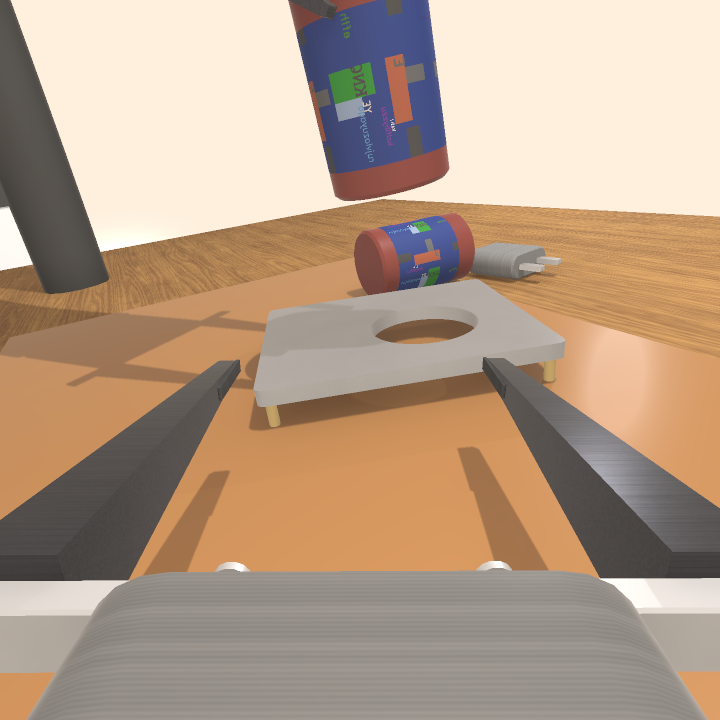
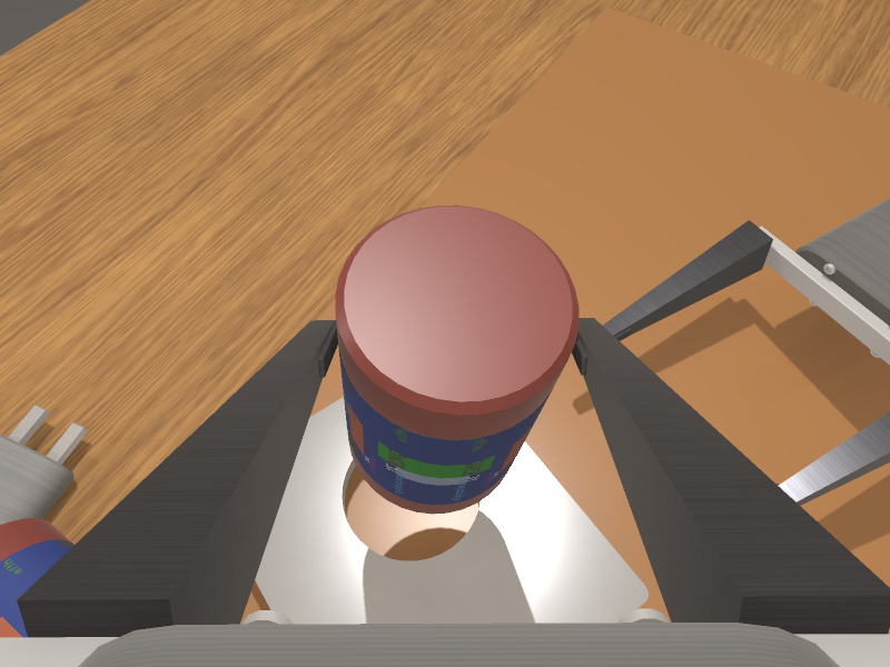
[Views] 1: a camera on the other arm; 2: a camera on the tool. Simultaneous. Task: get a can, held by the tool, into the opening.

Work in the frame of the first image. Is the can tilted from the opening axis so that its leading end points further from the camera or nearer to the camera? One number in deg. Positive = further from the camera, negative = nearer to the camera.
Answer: 3.9
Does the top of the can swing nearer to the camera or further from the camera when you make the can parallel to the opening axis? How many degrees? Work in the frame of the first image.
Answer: 3.9° further
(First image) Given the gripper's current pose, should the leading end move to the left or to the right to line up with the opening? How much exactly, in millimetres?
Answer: 10.0 mm right
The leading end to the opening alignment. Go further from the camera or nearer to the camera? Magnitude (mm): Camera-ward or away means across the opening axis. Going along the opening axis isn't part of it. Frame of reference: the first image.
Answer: 7.4 mm further
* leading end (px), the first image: (391, 185)
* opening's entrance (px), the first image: (423, 323)
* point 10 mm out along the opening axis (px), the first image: (422, 305)
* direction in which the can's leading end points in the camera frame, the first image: [0.22, 0.86, 0.46]
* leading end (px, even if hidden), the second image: (432, 431)
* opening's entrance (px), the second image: (411, 490)
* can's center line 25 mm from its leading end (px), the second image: (439, 400)
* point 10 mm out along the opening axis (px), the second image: (410, 481)
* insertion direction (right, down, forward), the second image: [0.01, 0.54, 0.84]
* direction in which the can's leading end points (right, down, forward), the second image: [-0.09, 0.48, 0.87]
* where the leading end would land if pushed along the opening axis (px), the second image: (438, 504)
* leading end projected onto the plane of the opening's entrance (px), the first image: (404, 330)
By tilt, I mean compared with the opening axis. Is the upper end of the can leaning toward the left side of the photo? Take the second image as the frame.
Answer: No
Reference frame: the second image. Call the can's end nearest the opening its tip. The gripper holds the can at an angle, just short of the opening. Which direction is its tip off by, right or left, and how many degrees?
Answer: Left, 5.3 degrees
